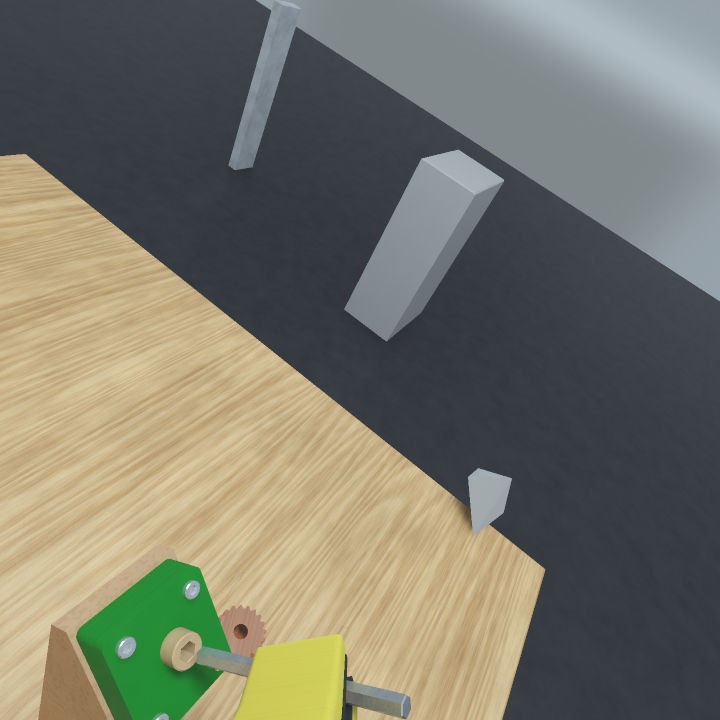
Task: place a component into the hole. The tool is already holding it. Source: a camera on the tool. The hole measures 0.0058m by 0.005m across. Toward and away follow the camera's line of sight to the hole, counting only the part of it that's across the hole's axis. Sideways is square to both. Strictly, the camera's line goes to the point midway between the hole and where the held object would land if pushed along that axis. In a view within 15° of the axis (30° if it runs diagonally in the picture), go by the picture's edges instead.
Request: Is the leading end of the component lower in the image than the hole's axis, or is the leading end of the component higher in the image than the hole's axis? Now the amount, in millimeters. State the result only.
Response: Higher, 0.6 mm

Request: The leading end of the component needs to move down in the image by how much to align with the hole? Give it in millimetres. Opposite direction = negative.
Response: +0.6

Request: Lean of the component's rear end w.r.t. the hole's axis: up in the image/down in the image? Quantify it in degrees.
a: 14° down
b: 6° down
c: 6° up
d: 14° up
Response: c

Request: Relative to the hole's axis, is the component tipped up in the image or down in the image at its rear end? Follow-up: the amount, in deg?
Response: Up, 6°

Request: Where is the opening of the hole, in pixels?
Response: [188, 651]

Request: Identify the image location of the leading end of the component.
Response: [201, 655]

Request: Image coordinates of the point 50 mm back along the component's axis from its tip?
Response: [344, 691]

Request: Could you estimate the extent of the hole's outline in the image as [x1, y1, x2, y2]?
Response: [180, 641, 195, 662]

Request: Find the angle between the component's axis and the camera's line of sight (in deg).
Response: 45°

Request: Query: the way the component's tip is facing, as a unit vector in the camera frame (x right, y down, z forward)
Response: [-0.85, 0.12, 0.52]

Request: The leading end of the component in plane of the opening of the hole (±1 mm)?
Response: No

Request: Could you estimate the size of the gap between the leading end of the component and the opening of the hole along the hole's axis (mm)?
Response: 6.0 mm

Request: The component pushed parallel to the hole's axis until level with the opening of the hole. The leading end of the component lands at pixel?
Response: [188, 649]
